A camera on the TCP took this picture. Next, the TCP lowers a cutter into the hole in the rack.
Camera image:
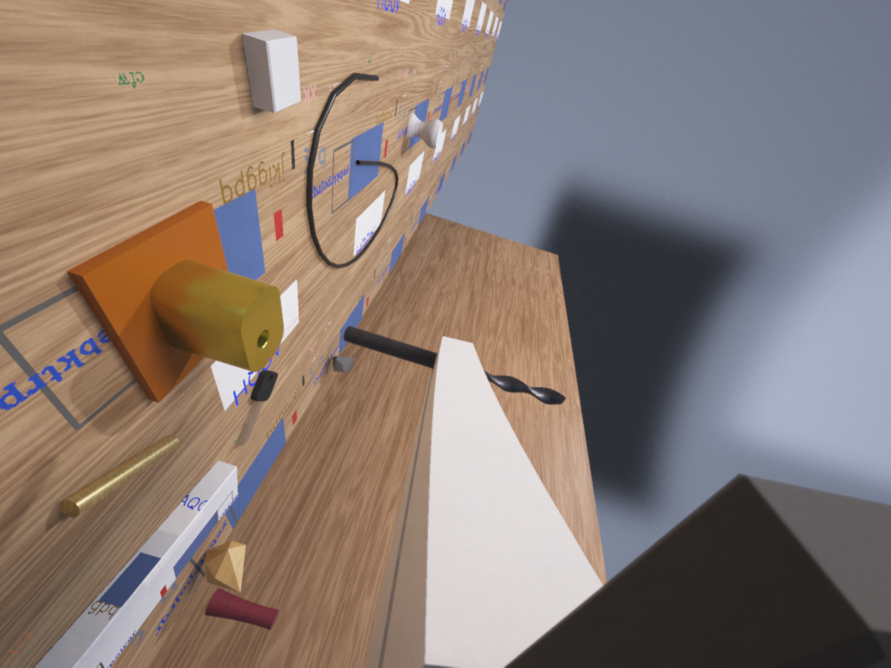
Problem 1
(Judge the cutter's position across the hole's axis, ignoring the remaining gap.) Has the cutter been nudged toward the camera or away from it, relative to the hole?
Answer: Toward it
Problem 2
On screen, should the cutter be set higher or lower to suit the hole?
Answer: lower
